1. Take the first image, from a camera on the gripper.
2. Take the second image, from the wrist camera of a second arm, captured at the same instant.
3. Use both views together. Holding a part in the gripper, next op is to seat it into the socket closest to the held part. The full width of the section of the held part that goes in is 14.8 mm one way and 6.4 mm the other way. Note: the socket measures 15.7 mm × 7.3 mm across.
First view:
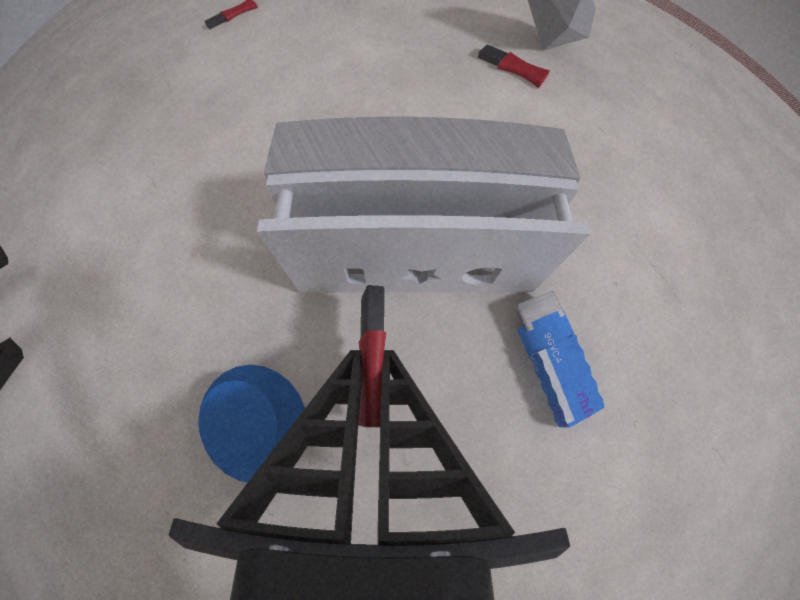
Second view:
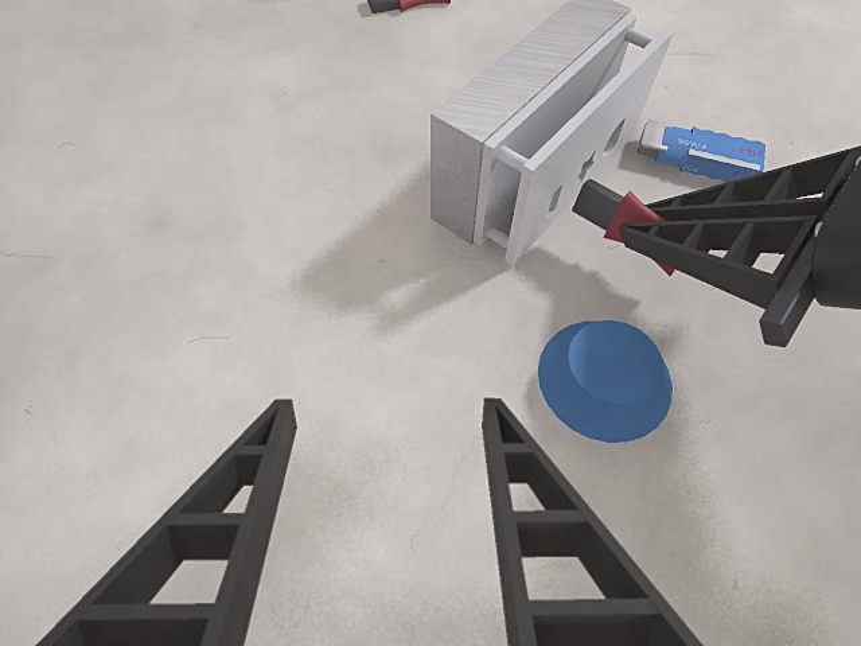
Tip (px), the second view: (580, 194)
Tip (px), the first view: (372, 291)
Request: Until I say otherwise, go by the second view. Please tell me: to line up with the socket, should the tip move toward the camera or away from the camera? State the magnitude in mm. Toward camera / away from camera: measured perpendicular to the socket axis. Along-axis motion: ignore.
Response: Toward, 1.9 mm
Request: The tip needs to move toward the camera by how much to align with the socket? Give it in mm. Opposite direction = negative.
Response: 1.9
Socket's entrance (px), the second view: (554, 201)
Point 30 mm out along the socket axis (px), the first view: (353, 352)
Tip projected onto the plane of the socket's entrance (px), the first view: (372, 272)
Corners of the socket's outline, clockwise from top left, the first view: (343, 268), (363, 268), (366, 283), (348, 283)
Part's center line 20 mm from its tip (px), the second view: (621, 218)
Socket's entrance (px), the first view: (355, 276)
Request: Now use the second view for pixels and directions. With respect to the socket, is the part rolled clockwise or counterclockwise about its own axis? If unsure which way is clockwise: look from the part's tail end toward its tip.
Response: Clockwise
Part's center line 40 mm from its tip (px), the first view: (371, 400)
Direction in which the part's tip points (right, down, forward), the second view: [-0.77, -0.56, 0.32]
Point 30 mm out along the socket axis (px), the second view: (615, 236)
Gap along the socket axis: 7.7 mm
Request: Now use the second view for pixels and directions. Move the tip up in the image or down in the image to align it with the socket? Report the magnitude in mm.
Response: Down, 7.8 mm
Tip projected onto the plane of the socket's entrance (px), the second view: (565, 186)
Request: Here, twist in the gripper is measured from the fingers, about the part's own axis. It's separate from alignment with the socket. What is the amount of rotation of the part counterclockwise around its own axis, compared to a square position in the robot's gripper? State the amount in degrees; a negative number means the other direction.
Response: -14
